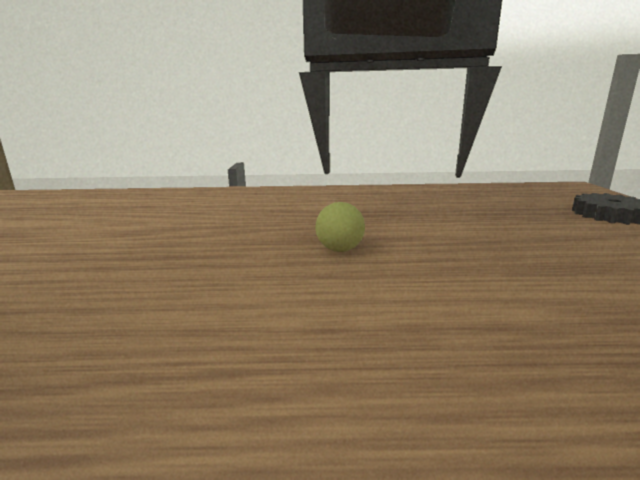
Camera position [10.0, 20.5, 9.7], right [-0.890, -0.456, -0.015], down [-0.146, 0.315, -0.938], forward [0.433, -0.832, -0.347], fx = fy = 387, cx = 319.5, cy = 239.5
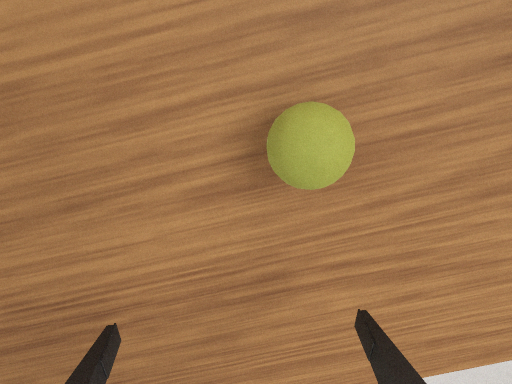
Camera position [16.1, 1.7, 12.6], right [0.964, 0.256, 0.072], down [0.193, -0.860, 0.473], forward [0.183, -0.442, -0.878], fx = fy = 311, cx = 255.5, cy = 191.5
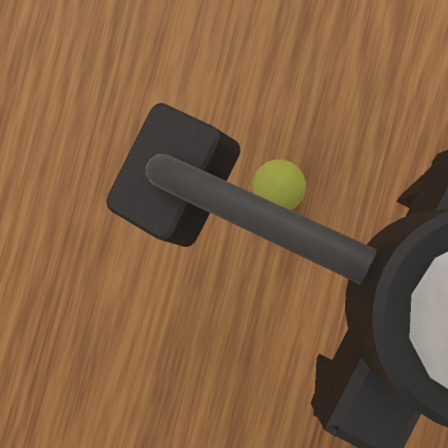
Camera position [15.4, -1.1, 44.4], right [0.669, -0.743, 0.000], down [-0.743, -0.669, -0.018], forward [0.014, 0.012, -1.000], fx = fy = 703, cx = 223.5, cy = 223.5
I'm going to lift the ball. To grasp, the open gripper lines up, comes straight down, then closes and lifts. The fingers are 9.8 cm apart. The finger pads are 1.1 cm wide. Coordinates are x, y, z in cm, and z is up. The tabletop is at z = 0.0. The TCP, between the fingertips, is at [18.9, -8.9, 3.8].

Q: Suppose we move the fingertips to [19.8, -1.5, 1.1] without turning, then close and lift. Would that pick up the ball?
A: Yes.

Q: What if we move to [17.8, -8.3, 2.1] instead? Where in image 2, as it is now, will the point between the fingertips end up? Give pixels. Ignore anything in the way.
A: [218, 279]

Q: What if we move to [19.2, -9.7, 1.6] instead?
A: [240, 298]

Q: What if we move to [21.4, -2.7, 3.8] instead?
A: [352, 211]
